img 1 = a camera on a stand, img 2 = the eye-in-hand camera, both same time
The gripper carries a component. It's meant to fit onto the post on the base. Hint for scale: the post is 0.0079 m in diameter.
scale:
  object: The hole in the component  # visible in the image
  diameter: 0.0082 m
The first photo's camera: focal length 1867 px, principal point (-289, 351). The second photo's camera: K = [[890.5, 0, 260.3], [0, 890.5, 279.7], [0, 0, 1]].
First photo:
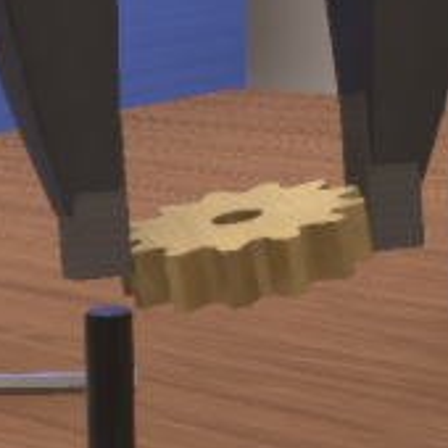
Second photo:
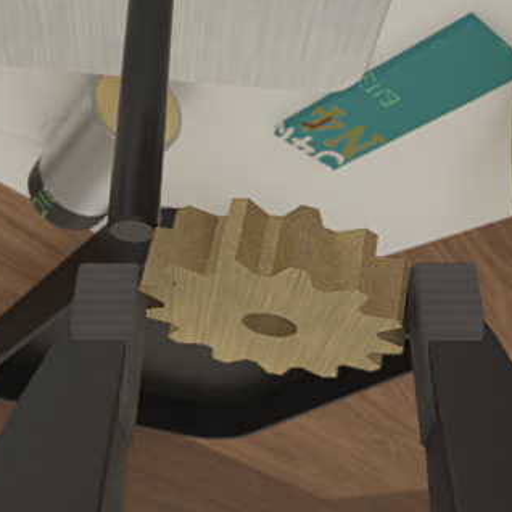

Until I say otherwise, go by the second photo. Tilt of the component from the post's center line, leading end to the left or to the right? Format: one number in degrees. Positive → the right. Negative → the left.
+10
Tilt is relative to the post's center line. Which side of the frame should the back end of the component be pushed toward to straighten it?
Right
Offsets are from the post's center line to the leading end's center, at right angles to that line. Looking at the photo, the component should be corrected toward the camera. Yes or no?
Yes
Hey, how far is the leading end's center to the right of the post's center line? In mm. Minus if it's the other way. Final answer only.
+22
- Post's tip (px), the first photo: (108, 310)
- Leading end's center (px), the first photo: (246, 271)
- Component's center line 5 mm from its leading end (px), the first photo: (241, 242)
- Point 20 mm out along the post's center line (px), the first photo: (105, 188)
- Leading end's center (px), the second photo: (280, 269)
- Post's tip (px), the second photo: (132, 231)
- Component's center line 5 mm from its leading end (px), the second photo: (274, 299)
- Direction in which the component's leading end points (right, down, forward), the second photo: [0.18, -0.88, 0.43]
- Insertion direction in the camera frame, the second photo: [0.01, -0.90, 0.44]
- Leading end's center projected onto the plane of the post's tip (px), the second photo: (280, 240)
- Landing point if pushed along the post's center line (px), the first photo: (246, 301)
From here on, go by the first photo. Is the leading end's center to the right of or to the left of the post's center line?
Right
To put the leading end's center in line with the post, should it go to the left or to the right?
Left
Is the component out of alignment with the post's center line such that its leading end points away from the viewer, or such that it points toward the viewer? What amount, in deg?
Away, 3°
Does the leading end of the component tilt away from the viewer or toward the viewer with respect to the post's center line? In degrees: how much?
Away, 3°
